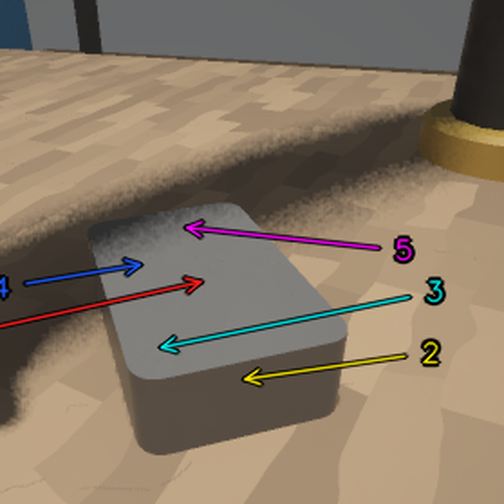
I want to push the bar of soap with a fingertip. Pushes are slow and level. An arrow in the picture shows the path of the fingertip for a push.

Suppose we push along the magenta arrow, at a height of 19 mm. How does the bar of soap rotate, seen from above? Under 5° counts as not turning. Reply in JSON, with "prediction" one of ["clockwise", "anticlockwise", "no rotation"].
{"prediction": "anticlockwise"}
